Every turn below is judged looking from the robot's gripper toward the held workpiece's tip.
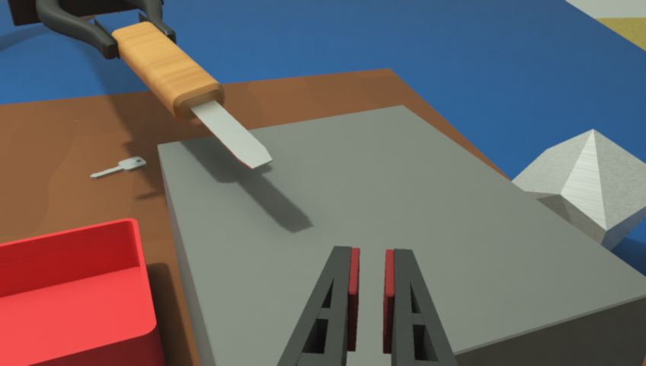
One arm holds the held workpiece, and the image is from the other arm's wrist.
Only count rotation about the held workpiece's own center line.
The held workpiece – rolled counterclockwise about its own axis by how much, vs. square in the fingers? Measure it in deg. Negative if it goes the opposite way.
-7.2
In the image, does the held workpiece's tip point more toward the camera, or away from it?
toward
